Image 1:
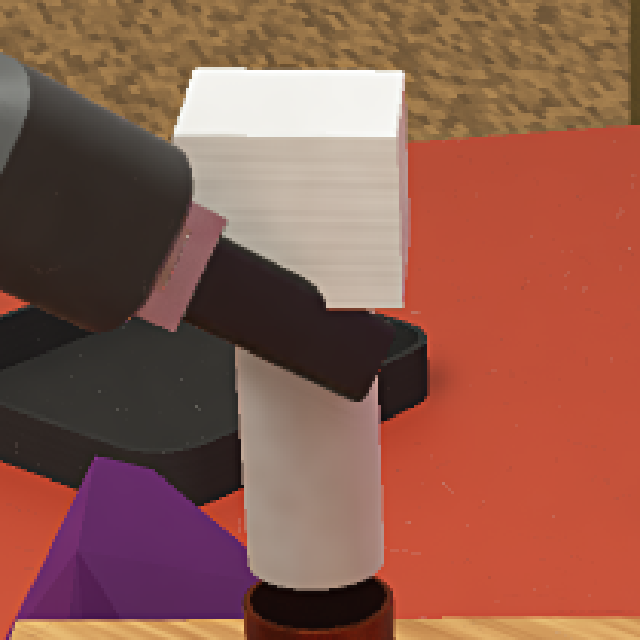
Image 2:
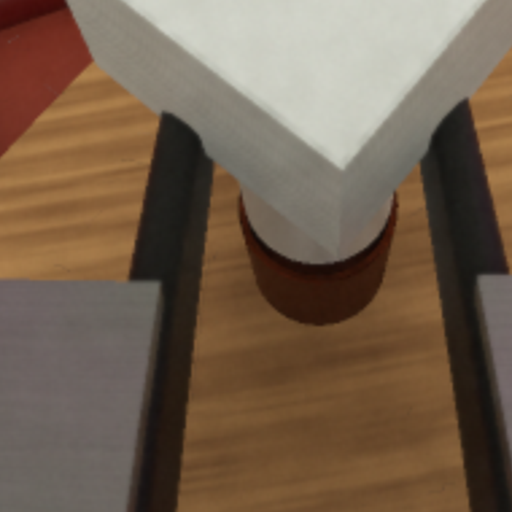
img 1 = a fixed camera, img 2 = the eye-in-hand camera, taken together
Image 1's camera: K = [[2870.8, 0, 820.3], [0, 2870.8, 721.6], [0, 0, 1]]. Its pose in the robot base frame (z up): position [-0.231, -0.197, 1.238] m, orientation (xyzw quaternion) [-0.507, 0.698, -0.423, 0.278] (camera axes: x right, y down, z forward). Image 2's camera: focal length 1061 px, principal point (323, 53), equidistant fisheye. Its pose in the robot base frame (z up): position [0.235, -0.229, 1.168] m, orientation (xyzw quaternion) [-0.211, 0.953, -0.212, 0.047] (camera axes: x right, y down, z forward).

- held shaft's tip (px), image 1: (316, 559)
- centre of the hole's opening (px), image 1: (318, 597)
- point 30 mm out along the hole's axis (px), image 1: (311, 453)
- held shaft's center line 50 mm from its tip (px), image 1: (303, 310)
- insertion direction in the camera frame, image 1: [-0.04, 0.87, 0.49]
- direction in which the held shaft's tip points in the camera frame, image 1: [-0.04, 0.87, 0.49]
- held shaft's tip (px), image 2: (317, 191)
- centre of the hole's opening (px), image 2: (318, 205)
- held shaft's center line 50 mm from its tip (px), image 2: (315, 70)
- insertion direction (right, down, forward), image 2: [0.00, 0.42, 0.91]
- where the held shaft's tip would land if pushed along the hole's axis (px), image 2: (318, 205)
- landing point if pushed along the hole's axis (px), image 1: (318, 597)
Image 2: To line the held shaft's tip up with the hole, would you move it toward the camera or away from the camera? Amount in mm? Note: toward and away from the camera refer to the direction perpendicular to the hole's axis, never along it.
0.0 mm
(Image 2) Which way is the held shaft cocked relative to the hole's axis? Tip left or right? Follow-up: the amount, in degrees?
0°
